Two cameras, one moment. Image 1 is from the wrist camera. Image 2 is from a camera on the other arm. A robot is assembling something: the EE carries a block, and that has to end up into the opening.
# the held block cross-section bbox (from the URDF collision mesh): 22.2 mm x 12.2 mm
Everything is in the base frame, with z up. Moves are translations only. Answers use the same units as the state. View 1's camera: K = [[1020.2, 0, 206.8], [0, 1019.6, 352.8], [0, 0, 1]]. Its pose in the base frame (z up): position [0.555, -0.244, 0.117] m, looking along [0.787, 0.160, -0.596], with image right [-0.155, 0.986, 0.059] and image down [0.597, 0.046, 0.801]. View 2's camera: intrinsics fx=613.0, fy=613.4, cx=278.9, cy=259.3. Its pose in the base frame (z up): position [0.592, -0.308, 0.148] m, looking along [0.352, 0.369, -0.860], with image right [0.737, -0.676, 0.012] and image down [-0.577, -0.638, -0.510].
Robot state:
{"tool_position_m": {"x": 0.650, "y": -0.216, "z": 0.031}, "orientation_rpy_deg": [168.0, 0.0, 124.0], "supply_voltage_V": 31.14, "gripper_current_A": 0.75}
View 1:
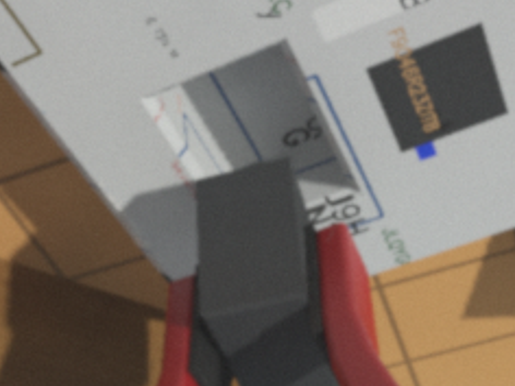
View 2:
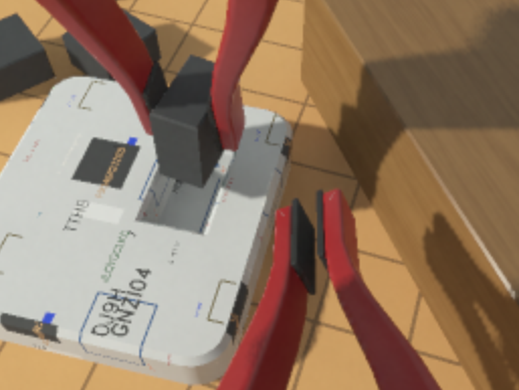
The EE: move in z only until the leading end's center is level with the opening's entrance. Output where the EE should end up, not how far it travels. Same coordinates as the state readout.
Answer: {"x": 0.650, "y": -0.216, "z": 0.024}
